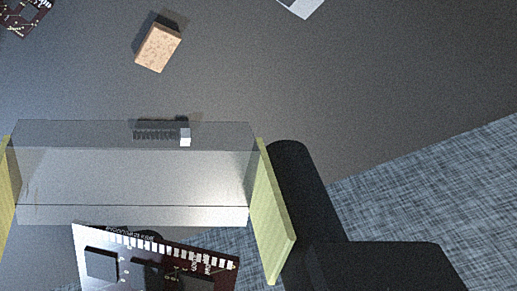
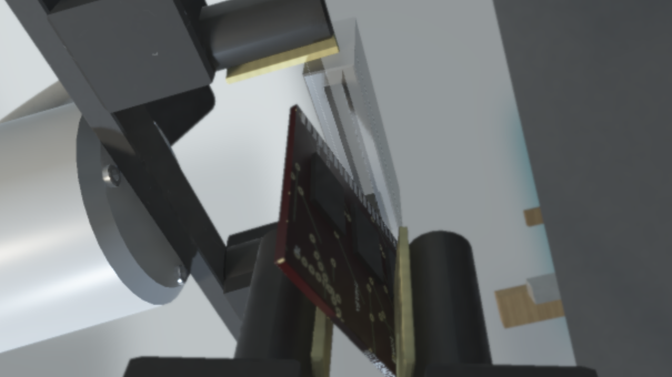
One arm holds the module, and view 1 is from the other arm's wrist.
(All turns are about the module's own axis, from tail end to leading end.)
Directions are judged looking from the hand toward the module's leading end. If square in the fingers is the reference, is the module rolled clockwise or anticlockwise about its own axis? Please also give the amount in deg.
30° anticlockwise
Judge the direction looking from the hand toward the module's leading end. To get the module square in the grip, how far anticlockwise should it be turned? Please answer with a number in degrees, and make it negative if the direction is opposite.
-30
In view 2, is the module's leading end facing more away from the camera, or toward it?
Away
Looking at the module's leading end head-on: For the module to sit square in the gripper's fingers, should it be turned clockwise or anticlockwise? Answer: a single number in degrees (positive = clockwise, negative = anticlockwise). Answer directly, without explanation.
-30
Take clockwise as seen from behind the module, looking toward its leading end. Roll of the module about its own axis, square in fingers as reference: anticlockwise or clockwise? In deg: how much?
30° anticlockwise
